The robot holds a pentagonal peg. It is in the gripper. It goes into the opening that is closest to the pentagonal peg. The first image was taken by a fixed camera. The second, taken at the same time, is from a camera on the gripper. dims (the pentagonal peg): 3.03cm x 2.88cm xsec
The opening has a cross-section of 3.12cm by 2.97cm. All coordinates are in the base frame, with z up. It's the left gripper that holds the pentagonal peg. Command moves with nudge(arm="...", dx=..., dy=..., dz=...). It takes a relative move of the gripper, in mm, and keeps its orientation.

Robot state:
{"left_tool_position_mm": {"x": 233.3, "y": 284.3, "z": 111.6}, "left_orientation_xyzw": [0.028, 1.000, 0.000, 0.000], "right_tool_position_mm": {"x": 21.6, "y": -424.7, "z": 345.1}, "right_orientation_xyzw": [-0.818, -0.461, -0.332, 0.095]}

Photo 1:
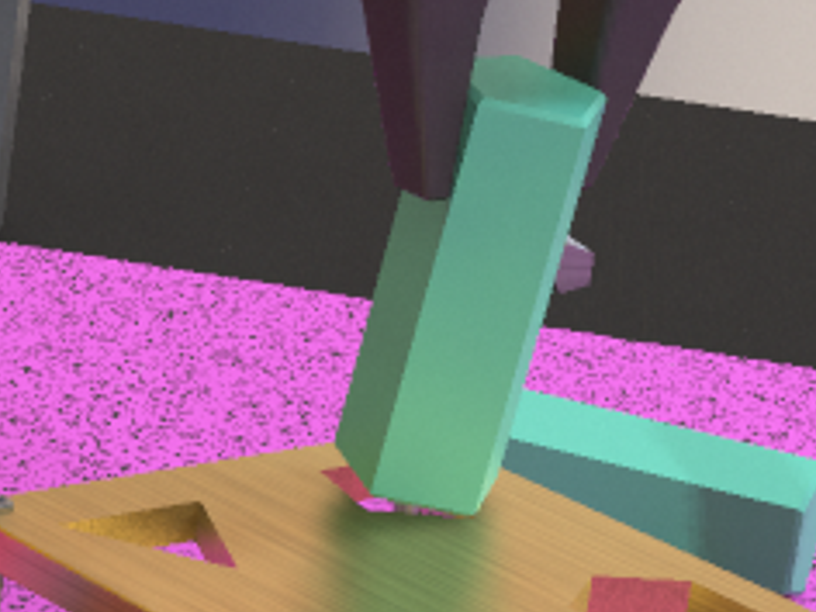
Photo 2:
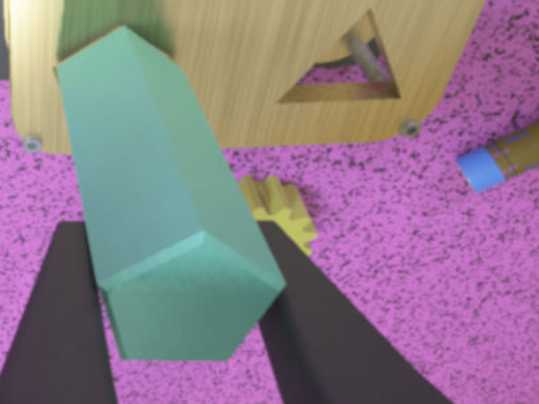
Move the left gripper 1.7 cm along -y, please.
nudge(arm="left", dx=0.0, dy=-17.0, dz=0.0)
